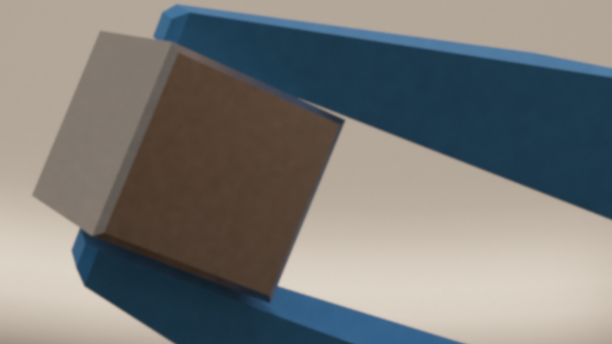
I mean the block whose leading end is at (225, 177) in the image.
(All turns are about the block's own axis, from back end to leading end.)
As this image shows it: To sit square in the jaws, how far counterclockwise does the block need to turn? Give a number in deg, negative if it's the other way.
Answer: 4
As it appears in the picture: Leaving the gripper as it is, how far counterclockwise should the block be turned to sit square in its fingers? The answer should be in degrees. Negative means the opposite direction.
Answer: 4
